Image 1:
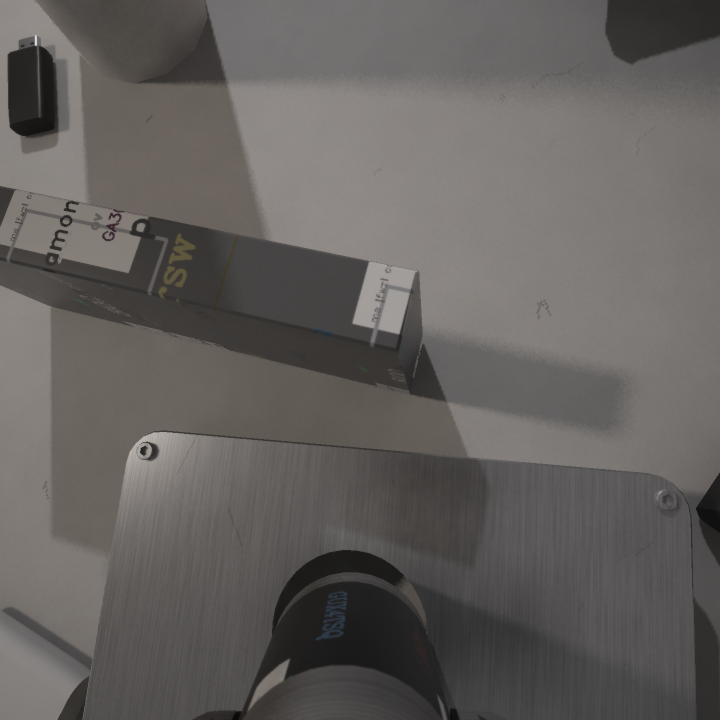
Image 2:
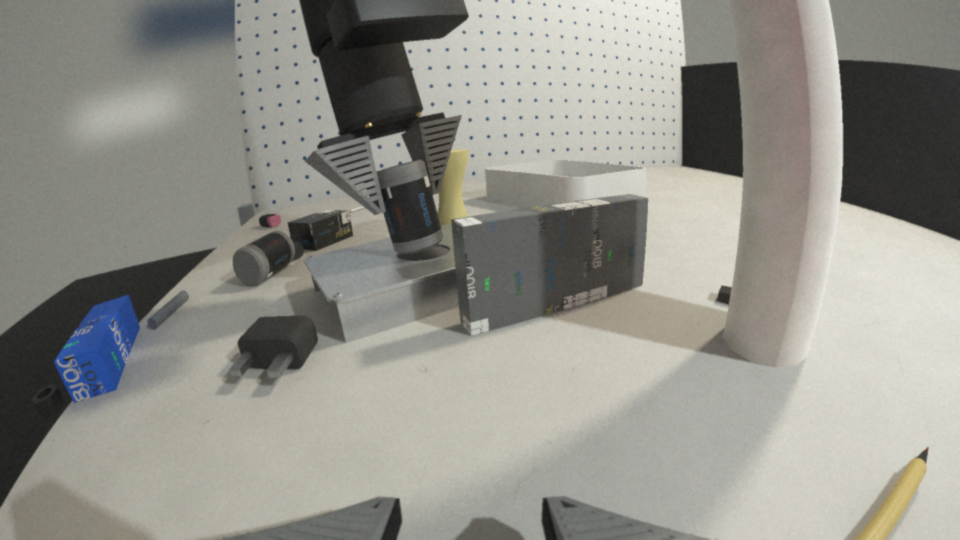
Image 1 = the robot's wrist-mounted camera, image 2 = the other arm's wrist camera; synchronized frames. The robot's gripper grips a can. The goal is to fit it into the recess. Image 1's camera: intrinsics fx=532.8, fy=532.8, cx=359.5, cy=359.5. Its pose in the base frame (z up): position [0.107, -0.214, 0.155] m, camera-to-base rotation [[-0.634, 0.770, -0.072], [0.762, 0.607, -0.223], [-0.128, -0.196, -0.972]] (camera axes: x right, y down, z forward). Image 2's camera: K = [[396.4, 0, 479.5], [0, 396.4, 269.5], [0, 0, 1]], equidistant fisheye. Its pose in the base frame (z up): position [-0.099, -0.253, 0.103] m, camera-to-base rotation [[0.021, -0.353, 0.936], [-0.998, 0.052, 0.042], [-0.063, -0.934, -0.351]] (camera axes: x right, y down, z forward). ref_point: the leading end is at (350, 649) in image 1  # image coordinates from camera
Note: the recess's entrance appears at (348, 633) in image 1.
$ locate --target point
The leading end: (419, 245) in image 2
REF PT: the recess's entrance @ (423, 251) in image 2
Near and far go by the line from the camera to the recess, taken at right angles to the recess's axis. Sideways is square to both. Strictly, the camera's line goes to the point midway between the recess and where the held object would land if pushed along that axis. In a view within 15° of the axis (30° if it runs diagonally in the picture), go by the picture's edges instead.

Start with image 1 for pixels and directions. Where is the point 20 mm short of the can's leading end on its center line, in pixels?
(348, 699)
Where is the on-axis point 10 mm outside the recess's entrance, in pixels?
(341, 647)
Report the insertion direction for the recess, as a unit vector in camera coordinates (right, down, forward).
[0.13, 0.20, 0.97]
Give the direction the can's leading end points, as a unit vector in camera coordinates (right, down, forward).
[0.01, 0.09, 1.00]
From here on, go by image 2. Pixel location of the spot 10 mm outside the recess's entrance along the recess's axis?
(421, 237)
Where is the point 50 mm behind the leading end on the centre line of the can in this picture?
(399, 172)
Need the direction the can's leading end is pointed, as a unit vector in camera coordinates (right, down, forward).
[0.22, 0.92, 0.33]
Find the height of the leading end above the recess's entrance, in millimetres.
4.0 mm
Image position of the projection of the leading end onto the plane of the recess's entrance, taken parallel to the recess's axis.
(420, 251)
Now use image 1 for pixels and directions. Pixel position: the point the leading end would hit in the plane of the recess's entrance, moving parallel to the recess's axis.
(353, 643)
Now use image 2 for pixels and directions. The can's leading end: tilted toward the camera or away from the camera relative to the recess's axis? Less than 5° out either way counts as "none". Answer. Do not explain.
none
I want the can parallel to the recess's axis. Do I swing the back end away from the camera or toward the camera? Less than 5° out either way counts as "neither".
neither
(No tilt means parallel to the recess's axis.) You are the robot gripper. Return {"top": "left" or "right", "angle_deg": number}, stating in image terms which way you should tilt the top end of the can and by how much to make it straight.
{"top": "right", "angle_deg": 9}
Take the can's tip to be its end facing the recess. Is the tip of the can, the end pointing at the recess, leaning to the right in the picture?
Yes
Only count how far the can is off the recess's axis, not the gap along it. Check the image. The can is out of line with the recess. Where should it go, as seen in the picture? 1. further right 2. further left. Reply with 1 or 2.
1
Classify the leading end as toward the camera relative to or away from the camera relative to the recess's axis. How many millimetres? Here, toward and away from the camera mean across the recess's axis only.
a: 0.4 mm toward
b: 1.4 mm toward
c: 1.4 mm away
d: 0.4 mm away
c
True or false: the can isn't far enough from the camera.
False
